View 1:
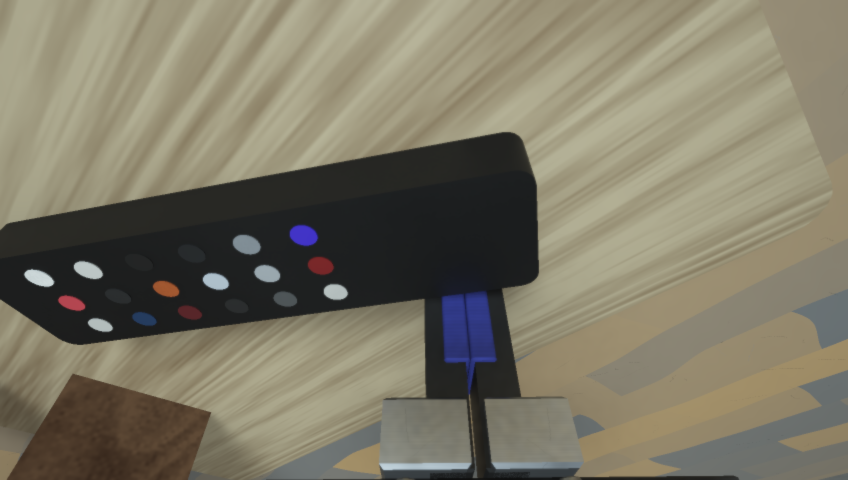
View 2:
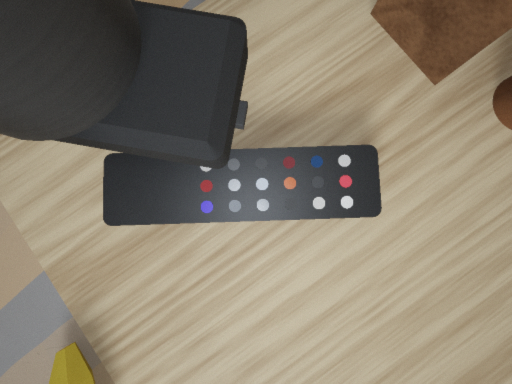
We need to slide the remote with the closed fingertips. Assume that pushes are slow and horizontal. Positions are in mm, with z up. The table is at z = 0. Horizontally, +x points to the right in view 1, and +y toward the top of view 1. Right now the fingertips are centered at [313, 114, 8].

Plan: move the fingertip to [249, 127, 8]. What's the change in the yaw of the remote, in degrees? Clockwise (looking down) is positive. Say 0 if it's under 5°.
0

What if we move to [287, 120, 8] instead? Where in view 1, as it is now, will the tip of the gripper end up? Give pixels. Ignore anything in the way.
[384, 289]
